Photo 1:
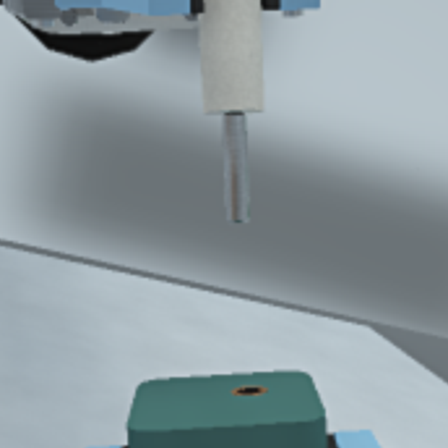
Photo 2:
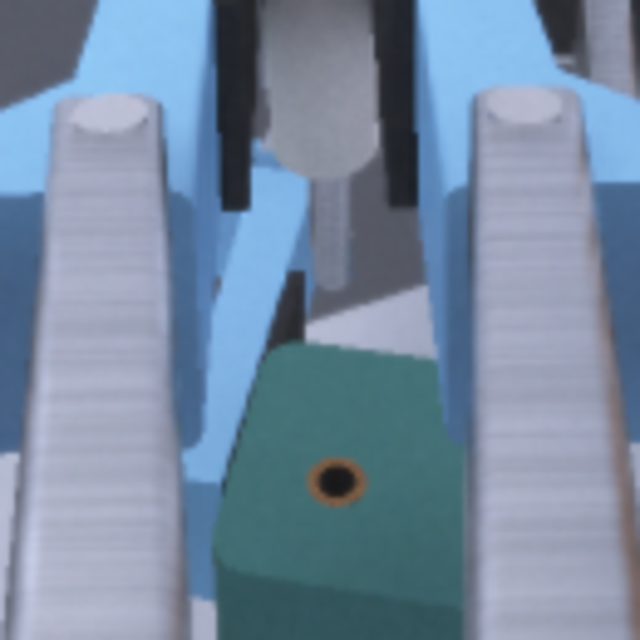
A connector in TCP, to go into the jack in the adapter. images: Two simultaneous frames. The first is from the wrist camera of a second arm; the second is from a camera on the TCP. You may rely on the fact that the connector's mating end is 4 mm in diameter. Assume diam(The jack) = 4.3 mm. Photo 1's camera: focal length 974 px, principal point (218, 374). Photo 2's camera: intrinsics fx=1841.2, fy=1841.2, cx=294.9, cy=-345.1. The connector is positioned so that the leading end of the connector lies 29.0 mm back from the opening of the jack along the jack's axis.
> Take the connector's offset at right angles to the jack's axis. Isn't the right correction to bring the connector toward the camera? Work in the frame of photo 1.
Yes

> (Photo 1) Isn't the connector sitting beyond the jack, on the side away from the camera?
Yes

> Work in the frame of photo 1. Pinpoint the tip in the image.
(238, 222)

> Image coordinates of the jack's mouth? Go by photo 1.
(249, 391)

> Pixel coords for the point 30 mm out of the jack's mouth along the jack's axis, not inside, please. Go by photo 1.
(239, 217)

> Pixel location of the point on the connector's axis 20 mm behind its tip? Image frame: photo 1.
(233, 99)

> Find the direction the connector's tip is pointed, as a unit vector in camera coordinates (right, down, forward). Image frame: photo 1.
[0.05, 0.98, 0.18]

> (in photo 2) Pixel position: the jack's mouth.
(336, 481)

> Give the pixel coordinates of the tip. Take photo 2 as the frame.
(333, 279)

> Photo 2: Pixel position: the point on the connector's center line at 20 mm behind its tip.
(324, 125)

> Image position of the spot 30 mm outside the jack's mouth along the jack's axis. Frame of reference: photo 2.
(332, 263)

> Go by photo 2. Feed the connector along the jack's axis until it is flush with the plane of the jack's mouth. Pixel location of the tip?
(337, 490)

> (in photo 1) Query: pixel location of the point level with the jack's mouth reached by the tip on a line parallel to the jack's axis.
(247, 389)

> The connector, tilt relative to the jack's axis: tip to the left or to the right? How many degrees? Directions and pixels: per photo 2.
1.7 degrees right

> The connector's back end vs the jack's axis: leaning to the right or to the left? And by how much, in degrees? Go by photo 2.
1.7 degrees left
